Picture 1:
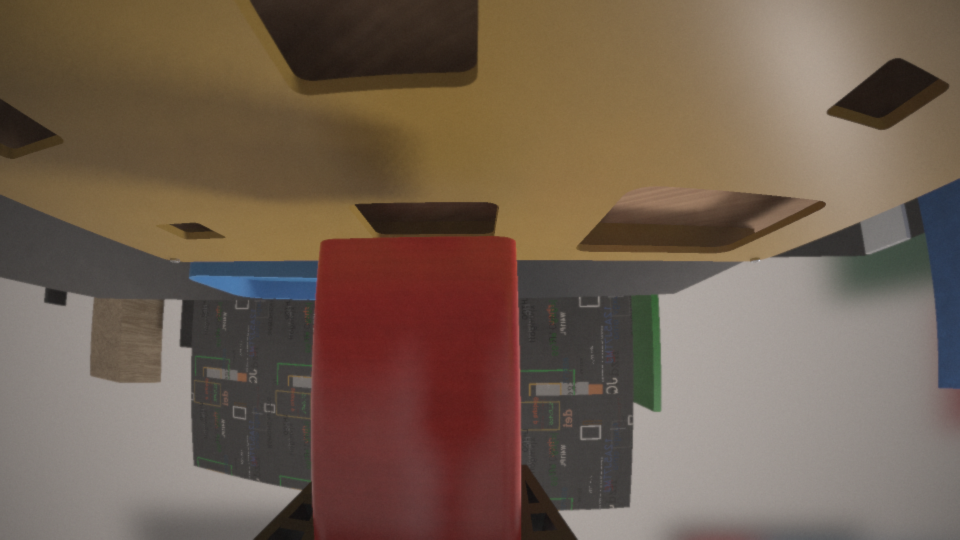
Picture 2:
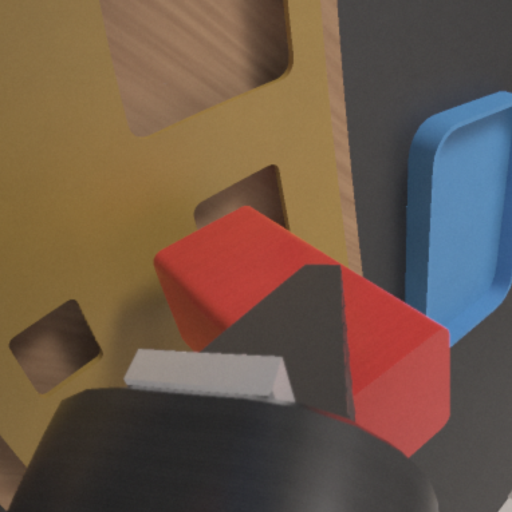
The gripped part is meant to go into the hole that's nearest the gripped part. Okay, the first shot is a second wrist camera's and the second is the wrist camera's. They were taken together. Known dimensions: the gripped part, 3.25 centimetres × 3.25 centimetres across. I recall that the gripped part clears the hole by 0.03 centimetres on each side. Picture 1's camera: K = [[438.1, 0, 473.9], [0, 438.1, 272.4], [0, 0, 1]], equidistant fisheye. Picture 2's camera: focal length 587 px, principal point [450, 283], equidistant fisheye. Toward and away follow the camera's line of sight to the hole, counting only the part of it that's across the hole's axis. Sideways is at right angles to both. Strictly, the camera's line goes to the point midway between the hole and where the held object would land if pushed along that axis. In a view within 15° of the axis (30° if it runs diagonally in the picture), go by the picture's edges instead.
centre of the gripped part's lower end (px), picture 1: [424, 265]
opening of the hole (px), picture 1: [428, 224]
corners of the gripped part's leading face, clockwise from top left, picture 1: [314, 239], [517, 236], [504, 284], [362, 285]
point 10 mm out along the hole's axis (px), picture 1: [427, 264]
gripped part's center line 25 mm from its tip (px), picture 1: [422, 398]
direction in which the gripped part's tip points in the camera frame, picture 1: [-0.01, -0.97, 0.26]
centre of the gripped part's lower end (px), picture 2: [216, 275]
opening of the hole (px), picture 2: [246, 228]
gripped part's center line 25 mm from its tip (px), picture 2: [264, 316]
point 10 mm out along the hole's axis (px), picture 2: [265, 238]
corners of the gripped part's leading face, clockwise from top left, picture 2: [150, 256], [251, 201], [272, 291], [185, 346]
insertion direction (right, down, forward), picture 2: [-0.80, -0.39, 0.46]
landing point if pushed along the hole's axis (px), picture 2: [190, 257]
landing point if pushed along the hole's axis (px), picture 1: [426, 193]

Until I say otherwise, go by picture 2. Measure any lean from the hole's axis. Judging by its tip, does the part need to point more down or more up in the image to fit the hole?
down

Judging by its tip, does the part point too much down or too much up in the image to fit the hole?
up

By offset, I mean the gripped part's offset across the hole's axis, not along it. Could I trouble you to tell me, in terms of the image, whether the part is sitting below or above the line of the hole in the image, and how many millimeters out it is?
Below, 17 mm

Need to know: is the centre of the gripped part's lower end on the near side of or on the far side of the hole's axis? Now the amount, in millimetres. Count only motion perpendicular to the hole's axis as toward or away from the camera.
14 mm to the near side

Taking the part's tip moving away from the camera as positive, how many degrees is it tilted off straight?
3°

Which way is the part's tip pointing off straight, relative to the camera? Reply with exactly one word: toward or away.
away

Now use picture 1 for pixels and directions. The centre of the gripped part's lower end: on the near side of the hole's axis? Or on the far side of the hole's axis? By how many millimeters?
22 mm to the near side

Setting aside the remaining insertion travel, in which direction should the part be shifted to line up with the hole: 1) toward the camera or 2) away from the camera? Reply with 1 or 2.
2

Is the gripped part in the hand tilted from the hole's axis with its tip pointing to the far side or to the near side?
far side
